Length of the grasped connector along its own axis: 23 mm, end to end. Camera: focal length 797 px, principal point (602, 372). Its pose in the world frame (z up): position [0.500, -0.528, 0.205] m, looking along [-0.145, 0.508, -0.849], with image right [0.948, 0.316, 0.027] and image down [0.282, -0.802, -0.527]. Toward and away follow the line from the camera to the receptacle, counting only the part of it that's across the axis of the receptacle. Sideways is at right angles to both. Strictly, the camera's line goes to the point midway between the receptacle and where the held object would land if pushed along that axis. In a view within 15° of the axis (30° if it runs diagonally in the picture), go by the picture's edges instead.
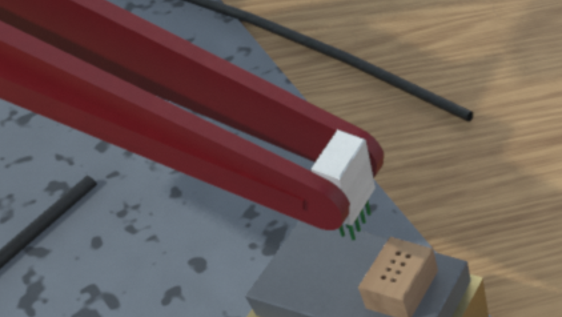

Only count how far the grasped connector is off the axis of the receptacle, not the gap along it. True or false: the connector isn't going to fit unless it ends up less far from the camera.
True

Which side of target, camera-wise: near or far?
Far.

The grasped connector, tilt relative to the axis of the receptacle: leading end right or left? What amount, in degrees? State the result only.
3.2° left

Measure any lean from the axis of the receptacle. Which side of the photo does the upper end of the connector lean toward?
The right.

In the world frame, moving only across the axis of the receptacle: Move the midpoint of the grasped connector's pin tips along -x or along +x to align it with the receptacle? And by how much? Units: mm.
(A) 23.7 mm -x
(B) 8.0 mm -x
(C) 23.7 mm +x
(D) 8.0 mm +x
D

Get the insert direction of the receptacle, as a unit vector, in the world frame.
[0.00, 0.00, -1.00]

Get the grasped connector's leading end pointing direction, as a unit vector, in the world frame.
[-0.12, 0.06, -0.99]

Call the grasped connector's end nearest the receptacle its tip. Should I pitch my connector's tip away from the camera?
No.

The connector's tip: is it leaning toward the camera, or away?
away

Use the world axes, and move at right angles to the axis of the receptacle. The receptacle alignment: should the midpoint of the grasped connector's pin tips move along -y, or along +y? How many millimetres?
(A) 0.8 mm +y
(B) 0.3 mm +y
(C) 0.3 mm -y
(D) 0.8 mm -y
D
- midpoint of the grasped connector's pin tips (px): (356, 224)
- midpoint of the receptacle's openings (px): (395, 266)
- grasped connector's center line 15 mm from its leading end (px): (345, 180)
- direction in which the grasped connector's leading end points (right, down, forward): [-0.12, 0.44, 0.89]
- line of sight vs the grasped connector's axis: 37.5°

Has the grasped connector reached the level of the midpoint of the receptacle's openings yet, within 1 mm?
no
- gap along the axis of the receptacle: 10.8 mm
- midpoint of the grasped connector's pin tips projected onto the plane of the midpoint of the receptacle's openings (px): (366, 255)
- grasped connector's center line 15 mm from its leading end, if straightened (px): (339, 175)
